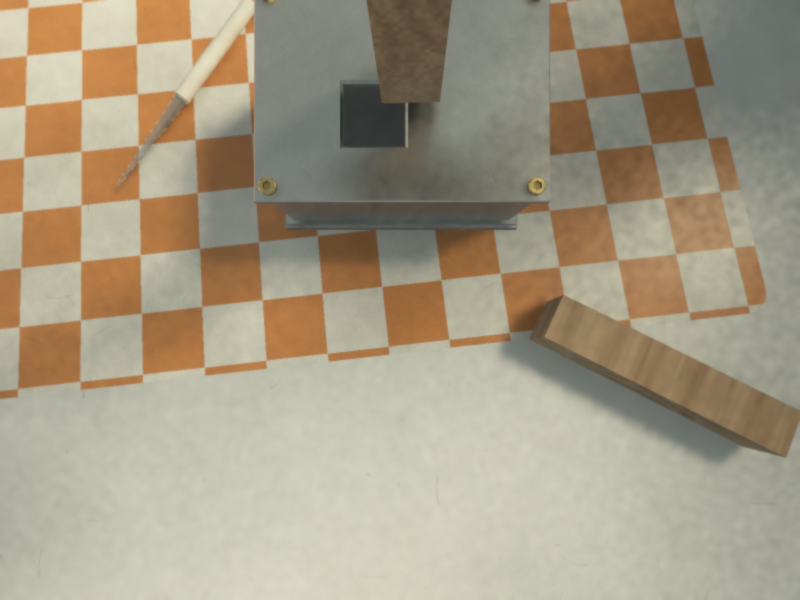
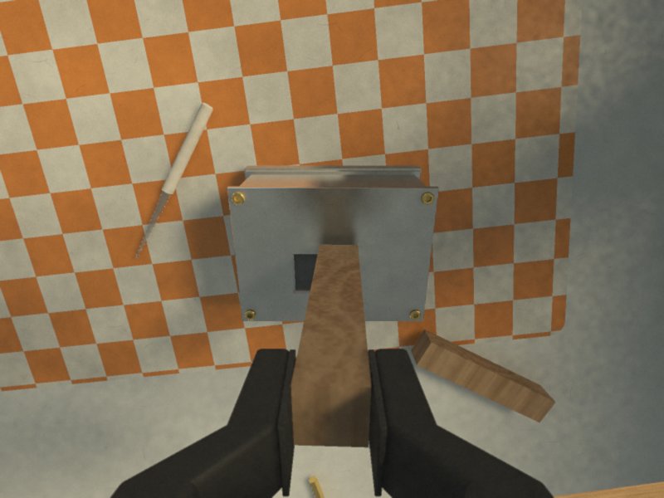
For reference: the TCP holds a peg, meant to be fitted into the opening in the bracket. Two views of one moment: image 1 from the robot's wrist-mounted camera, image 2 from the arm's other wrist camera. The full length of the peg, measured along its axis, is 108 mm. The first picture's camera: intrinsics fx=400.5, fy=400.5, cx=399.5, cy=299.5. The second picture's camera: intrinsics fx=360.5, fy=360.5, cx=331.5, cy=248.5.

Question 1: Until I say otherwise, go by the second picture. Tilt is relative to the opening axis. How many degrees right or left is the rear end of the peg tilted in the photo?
2° left.
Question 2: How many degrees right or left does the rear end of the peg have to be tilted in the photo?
2° right.
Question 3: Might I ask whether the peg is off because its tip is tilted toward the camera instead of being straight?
No
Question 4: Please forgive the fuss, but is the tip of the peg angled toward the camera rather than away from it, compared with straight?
No
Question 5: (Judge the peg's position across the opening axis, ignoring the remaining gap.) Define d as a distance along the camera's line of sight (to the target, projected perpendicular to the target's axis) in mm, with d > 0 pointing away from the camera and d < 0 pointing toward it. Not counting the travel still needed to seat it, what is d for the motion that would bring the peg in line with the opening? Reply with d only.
11.2
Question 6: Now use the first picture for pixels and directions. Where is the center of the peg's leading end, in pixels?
(410, 74)
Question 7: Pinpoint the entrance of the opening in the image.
(373, 114)
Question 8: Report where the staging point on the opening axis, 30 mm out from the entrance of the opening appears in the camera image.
(367, 67)
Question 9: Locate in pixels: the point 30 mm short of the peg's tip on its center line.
(409, 8)
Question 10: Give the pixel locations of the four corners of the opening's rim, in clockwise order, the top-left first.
(342, 82), (405, 82), (405, 145), (342, 145)
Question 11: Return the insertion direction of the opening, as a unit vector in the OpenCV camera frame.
[0.00, 0.00, 1.00]
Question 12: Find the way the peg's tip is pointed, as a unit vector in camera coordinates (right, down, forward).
[0.04, 0.05, 1.00]
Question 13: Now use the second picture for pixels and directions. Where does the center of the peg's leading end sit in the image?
(338, 262)
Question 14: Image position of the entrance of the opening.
(314, 274)
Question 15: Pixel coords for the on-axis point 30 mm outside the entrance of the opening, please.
(312, 301)
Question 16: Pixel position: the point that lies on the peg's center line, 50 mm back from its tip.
(336, 308)
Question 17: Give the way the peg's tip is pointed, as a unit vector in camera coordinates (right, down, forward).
[0.04, -0.35, 0.94]
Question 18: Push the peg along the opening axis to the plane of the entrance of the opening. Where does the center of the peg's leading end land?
(338, 257)
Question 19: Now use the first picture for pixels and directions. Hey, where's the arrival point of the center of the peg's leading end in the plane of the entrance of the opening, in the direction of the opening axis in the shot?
(410, 85)
